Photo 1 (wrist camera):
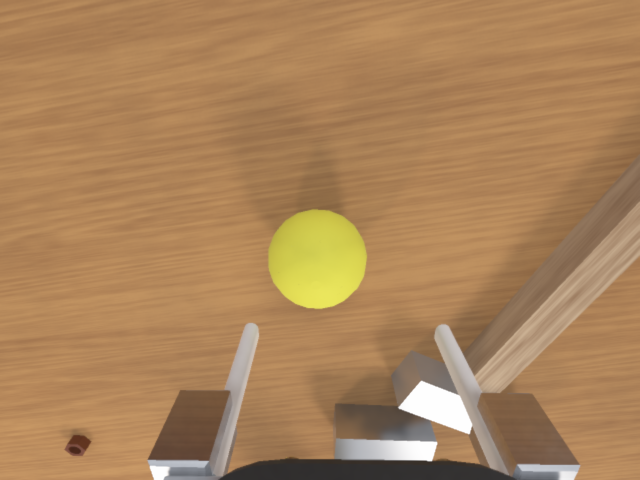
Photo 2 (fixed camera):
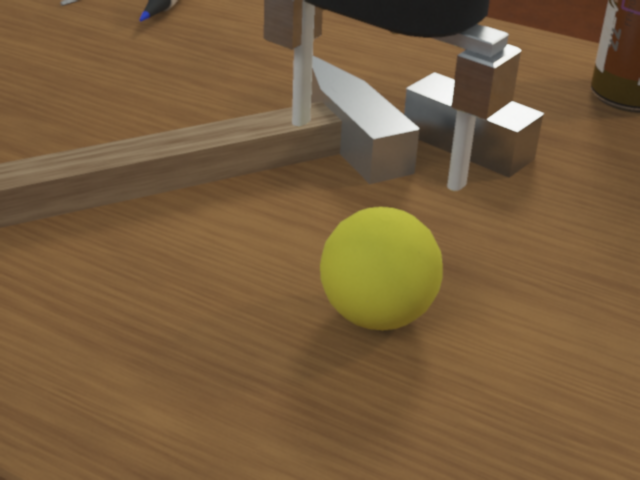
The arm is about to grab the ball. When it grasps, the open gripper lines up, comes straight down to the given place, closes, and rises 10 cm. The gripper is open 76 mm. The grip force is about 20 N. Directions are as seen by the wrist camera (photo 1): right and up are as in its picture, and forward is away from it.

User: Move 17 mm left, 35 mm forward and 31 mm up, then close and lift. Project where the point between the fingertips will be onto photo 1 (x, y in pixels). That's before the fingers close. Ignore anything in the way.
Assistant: (309, 254)

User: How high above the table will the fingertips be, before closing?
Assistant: 32 mm

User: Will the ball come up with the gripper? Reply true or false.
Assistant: true

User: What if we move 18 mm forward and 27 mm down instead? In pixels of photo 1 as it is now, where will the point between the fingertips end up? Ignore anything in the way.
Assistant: (344, 374)

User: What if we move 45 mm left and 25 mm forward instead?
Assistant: (253, 316)

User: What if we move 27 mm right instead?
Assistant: (408, 330)

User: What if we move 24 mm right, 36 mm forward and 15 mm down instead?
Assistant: (385, 340)

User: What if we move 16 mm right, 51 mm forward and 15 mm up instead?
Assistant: (367, 281)

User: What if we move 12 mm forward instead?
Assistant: (344, 323)

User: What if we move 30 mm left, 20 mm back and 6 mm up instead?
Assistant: (271, 329)

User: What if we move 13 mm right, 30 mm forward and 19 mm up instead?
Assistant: (366, 279)
